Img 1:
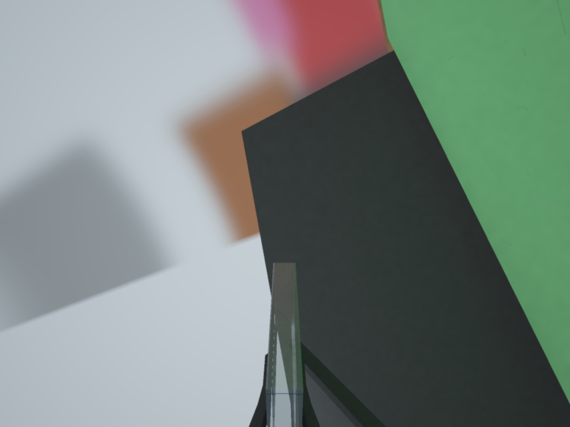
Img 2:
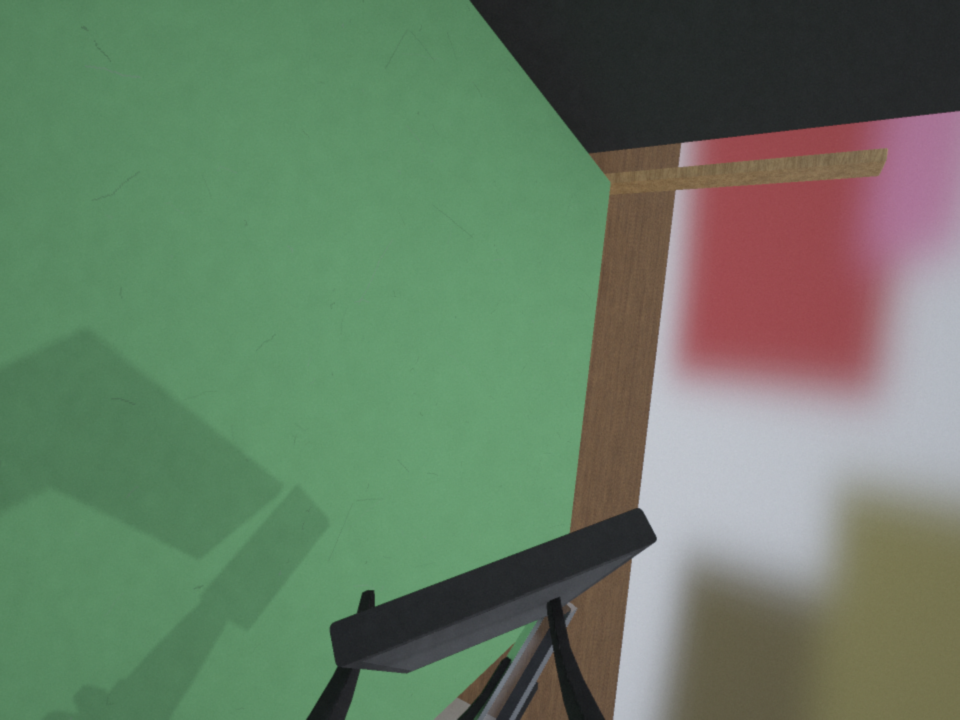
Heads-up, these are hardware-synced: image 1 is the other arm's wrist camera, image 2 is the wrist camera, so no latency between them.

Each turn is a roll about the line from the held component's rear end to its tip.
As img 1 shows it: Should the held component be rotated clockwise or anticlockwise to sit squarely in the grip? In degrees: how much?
Anticlockwise, 21 degrees

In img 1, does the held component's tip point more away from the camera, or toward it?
Toward
